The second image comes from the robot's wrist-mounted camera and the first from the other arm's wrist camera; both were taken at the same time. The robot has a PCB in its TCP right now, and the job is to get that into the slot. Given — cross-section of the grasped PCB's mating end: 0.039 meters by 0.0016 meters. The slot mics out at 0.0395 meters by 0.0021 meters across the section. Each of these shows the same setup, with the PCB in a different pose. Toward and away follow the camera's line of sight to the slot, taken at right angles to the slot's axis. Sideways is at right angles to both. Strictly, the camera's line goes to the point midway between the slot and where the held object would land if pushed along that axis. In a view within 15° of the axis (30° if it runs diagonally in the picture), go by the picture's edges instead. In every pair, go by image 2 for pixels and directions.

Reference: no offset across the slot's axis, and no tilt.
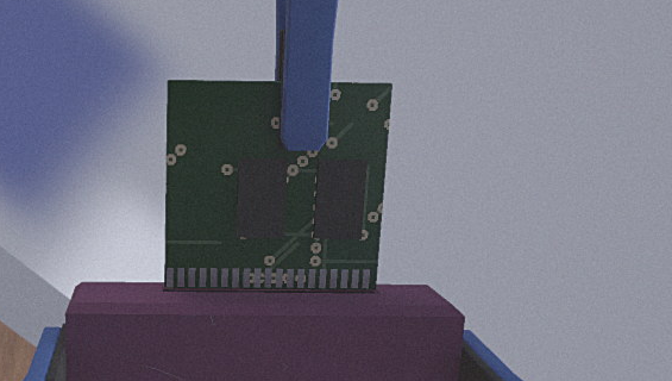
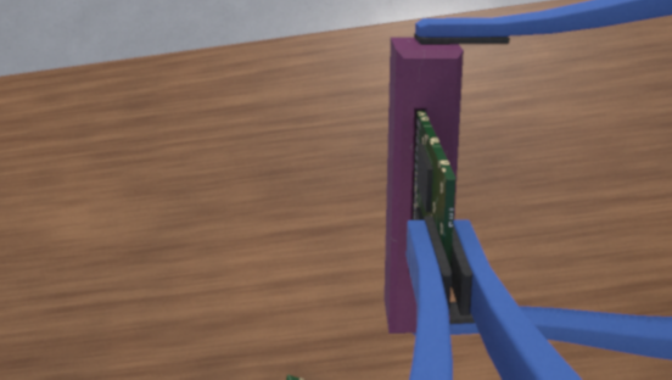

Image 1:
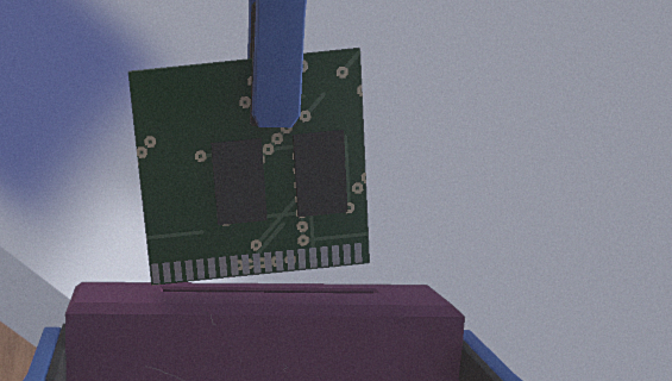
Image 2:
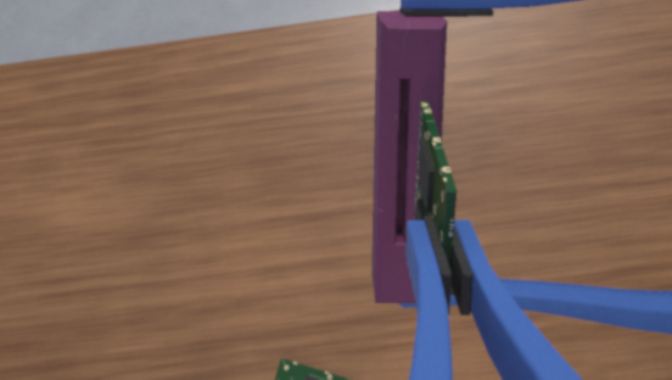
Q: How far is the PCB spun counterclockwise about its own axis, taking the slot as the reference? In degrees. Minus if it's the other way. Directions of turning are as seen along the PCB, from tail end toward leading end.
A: 0
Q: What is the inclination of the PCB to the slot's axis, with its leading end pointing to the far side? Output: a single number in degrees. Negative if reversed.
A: -6
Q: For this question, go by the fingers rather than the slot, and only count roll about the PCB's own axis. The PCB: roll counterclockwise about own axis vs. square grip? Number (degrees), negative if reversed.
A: 0
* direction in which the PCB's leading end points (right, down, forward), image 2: [-0.02, -0.37, 0.93]

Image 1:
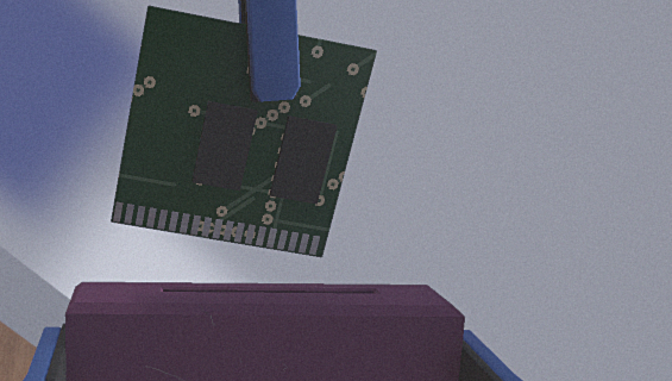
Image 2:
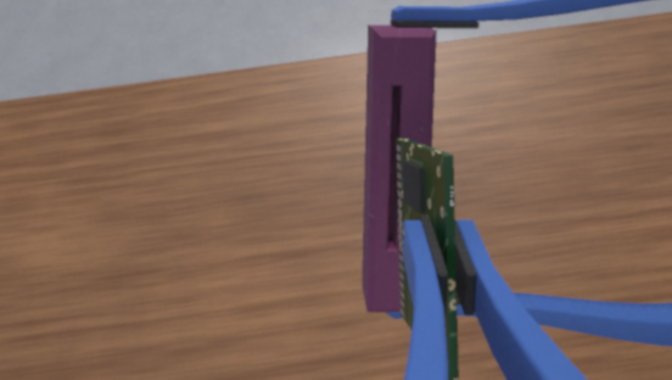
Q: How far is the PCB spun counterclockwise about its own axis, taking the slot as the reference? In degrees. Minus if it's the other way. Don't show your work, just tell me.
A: 1
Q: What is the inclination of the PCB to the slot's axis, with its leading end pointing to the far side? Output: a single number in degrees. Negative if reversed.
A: 7
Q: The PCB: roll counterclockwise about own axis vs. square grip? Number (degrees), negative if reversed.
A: 1
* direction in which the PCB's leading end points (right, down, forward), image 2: [-0.15, 0.00, 0.99]
